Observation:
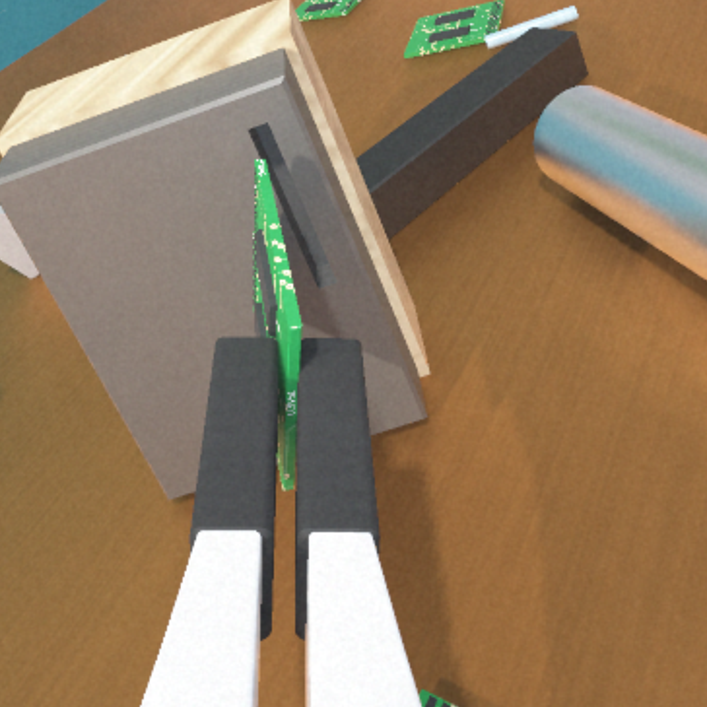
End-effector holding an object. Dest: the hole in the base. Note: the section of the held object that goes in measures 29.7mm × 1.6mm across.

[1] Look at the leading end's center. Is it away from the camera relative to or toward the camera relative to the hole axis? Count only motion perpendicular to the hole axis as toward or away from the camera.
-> away
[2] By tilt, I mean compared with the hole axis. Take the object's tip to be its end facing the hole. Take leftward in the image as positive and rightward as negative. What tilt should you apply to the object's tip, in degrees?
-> -8.3°
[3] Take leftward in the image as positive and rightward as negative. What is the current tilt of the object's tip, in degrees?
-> 8.3°
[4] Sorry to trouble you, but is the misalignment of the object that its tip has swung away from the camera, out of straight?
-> No
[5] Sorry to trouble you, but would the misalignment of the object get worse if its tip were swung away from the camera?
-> No
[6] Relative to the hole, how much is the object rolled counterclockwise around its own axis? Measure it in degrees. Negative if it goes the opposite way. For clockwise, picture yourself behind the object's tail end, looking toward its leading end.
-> -21.9
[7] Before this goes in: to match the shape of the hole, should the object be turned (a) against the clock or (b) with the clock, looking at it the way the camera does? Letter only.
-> a
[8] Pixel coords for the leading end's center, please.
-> x=258, y=235
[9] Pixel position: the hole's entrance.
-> x=294, y=208
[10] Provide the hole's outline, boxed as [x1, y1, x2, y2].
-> [247, 122, 337, 289]
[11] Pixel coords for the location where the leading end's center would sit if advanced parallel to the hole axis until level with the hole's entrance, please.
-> x=259, y=223
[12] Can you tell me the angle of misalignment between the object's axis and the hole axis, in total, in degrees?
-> 11.8
